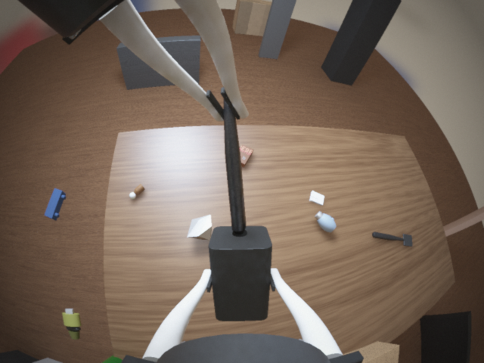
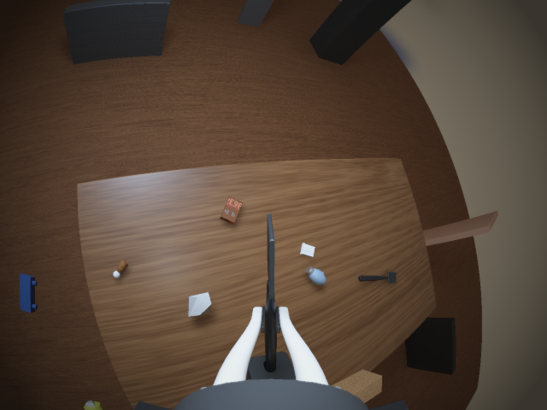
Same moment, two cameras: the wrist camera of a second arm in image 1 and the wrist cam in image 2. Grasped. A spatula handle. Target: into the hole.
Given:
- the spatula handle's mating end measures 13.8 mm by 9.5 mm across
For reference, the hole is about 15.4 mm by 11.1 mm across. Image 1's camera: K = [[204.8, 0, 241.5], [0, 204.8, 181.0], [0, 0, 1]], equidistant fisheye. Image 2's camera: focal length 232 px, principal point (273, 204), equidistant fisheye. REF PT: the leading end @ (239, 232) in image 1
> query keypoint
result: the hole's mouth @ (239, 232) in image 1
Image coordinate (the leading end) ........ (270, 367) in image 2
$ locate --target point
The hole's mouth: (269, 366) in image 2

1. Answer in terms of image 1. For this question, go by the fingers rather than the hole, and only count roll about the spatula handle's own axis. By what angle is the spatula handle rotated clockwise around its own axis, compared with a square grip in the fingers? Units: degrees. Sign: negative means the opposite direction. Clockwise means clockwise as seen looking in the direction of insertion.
-3

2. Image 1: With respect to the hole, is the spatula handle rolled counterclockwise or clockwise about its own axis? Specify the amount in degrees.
Clockwise, 14°

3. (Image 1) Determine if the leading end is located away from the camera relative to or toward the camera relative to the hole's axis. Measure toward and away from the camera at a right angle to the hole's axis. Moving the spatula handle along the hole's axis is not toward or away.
Toward

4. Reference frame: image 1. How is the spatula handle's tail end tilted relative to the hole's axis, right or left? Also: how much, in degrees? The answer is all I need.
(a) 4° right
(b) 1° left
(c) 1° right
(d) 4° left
d

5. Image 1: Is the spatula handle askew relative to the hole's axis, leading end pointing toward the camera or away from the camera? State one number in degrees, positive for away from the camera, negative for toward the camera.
0
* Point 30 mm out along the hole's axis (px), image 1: (239, 193)
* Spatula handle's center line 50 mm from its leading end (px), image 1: (233, 164)
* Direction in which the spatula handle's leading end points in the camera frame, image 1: [0.08, 0.99, 0.15]
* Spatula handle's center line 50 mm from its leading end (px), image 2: (270, 340)
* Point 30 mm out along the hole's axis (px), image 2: (271, 350)
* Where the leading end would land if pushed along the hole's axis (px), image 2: (270, 368)
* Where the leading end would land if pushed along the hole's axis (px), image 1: (239, 234)
